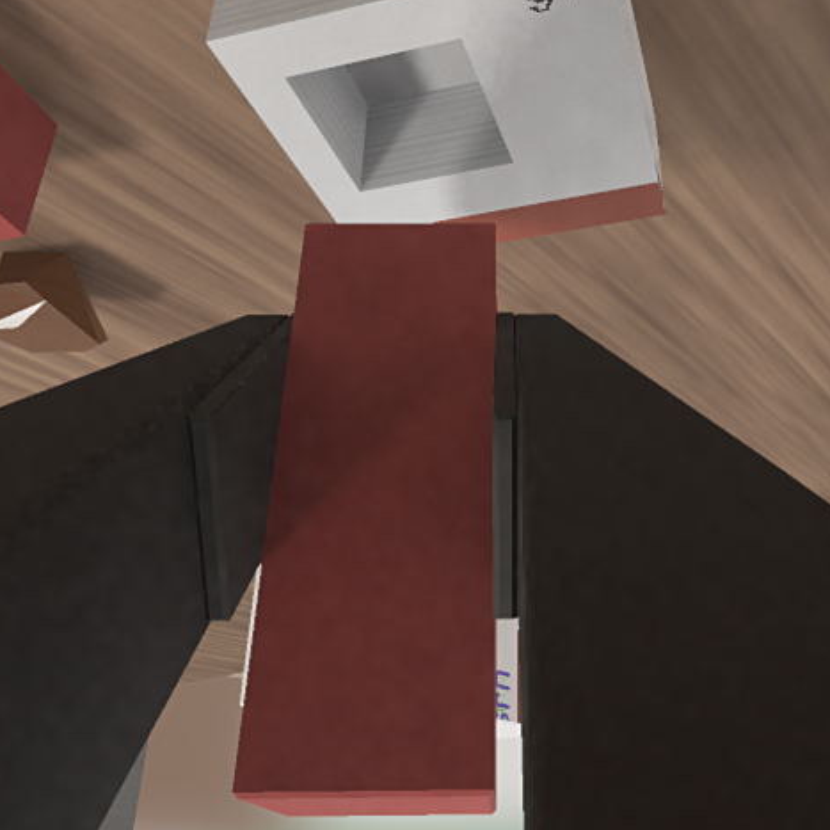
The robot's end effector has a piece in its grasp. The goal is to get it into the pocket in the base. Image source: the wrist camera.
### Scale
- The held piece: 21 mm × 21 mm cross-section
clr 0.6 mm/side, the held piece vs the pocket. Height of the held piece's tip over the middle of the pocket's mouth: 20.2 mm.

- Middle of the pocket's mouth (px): [405, 122]
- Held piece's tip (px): [409, 274]
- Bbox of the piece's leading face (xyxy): [310, 223, 494, 319]
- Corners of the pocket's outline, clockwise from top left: [284, 77], [461, 38], [513, 162], [359, 192]
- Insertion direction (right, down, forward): [-0.01, -0.87, 0.49]
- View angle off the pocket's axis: 47°
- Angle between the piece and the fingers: 46°
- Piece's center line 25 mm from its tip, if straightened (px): [398, 468]
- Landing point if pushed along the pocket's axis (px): [416, 146]
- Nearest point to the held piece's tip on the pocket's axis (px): [397, 253]
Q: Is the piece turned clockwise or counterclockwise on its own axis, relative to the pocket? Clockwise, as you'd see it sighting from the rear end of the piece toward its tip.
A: Clockwise
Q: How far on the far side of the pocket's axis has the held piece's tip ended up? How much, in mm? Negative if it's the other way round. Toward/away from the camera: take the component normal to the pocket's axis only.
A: 4.3
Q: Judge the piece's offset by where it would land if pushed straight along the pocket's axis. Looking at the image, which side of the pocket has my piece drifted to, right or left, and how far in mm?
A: Right, 1.6 mm
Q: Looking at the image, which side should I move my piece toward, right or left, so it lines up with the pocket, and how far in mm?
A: Left, 1.6 mm
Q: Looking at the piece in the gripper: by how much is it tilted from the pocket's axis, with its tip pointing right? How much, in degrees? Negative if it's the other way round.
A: 0
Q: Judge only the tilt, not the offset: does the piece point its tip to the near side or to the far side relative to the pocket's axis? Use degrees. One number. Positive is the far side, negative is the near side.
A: 1
